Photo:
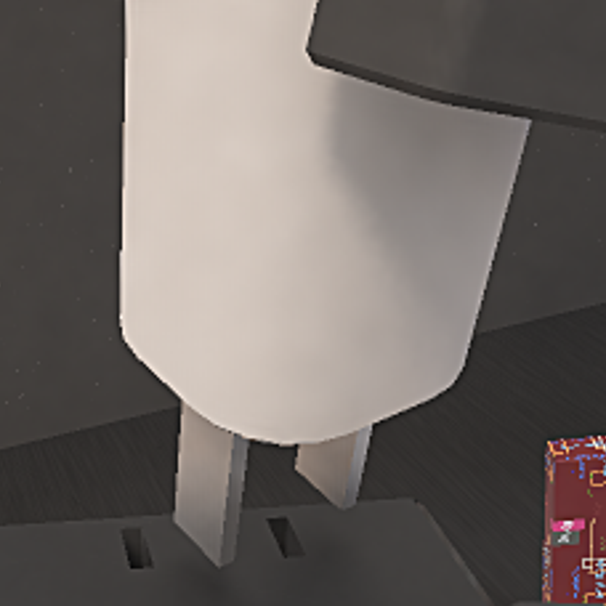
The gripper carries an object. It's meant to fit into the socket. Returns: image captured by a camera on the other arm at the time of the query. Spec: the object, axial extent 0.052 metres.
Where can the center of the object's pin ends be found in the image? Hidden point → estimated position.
[265, 516]
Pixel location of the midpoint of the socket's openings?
[211, 542]
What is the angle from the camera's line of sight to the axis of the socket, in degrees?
60
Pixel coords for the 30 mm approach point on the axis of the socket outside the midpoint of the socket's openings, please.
[223, 171]
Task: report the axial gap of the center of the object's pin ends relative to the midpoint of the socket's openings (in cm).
0.20
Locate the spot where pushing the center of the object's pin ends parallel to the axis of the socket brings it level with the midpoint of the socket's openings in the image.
[264, 537]
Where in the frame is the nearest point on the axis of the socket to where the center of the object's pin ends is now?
[212, 520]
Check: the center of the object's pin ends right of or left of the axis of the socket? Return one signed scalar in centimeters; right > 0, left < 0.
0.44
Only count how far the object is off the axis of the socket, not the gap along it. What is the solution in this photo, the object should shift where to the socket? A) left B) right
A
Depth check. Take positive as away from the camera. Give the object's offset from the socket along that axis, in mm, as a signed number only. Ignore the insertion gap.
+1.2
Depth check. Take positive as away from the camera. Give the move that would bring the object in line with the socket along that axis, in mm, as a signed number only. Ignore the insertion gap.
-1.2
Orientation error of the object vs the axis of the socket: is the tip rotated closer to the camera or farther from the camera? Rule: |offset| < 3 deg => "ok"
farther
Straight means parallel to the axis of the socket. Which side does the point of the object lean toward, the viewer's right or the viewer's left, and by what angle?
The viewer's left, 3°
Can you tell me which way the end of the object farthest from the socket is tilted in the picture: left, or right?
Right
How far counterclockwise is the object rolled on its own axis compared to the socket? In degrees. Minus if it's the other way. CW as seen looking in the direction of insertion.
26
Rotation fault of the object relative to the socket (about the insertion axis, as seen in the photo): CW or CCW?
CCW
